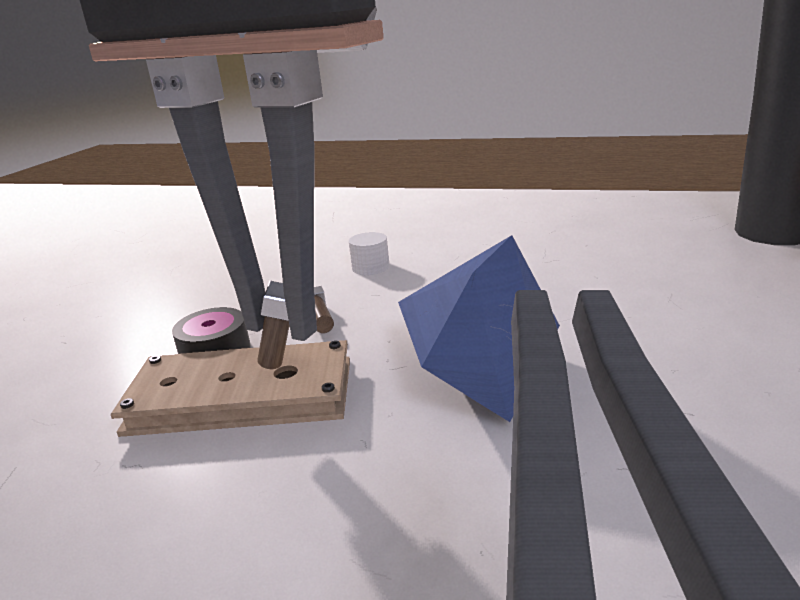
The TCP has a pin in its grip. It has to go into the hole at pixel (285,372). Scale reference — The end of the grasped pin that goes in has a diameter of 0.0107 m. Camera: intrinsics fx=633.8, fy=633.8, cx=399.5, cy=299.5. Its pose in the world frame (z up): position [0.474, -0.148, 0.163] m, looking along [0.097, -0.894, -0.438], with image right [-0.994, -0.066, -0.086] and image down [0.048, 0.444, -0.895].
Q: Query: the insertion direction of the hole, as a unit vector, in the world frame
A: [0.00, 0.00, -1.00]
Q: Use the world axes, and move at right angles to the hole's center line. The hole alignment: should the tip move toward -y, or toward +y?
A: -y
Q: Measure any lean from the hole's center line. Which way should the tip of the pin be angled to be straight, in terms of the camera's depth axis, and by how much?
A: Toward the camera, 11°
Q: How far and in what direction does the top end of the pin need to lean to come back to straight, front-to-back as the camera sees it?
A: 11° away from the camera
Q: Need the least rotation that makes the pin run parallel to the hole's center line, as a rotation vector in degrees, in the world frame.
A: [4, 20, 0]
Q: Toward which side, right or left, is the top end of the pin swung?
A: right
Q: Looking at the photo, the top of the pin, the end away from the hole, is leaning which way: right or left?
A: right
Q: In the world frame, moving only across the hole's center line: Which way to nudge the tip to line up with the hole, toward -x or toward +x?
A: -x
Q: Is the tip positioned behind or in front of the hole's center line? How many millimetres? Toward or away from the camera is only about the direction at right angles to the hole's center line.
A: 7 mm in front
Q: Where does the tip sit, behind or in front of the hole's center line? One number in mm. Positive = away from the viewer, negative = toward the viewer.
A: -7
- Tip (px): (269, 361)
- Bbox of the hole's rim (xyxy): [273, 365, 297, 378]
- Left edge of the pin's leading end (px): (257, 361)
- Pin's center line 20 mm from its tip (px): (276, 324)
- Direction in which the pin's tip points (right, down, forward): [-0.25, 0.82, 0.51]
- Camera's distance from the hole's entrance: 29.3 cm
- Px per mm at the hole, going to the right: 2.3
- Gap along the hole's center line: 11 mm
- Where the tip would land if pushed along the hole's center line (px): (274, 383)
